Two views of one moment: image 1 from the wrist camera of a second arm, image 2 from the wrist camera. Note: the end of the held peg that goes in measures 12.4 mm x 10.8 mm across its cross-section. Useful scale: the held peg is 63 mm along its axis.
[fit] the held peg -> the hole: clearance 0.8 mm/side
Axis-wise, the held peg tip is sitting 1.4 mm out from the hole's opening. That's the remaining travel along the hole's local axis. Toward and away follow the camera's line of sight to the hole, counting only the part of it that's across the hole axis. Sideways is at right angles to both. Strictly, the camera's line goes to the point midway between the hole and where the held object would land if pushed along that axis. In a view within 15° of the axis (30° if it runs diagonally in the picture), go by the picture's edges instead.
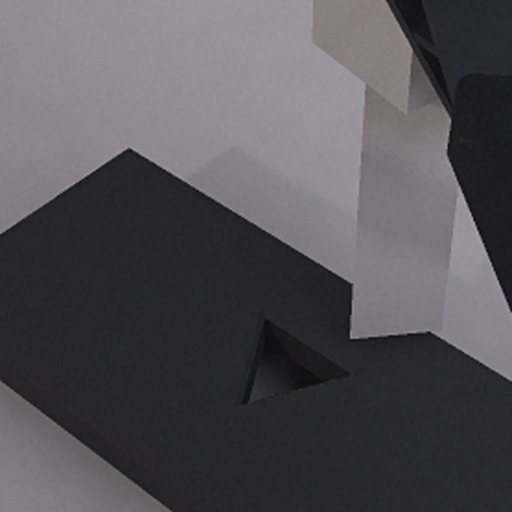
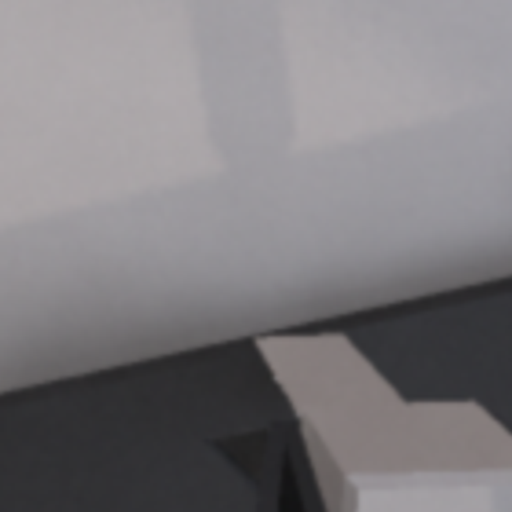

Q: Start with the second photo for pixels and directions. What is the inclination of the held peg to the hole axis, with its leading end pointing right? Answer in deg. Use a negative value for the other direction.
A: 0

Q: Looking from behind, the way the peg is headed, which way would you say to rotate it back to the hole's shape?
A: Counterclockwise.

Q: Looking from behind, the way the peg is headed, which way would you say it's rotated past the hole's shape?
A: Clockwise.

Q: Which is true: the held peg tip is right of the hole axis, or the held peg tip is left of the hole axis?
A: Right

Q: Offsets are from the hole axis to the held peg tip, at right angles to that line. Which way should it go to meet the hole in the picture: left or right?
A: Left

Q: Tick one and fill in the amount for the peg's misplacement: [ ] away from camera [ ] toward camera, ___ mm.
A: Toward camera, 11.9 mm

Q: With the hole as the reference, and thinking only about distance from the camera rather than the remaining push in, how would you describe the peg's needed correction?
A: Further from the camera
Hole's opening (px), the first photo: (286, 361)
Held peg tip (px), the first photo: (390, 316)
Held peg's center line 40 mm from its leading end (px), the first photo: (410, 83)
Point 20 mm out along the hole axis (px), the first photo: (288, 252)
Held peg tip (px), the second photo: (296, 360)
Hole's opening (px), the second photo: (268, 457)
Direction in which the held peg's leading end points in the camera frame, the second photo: [0.03, -0.34, 0.94]
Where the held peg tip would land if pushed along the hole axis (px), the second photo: (294, 357)
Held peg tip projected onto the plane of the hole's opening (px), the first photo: (390, 323)
